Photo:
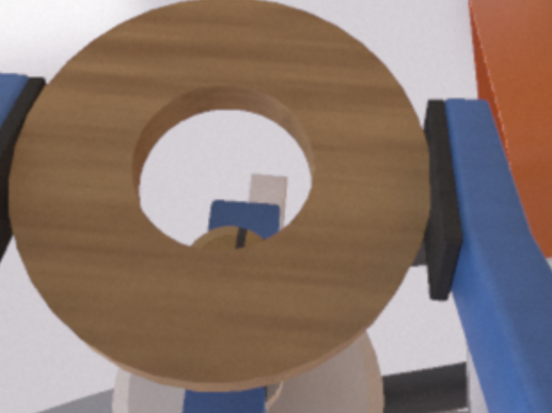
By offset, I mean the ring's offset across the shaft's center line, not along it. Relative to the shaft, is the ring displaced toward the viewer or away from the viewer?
Away from the viewer

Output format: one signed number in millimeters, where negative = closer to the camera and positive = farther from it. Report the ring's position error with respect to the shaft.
11.5

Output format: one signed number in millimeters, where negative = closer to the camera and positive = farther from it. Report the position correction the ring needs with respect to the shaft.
-11.5
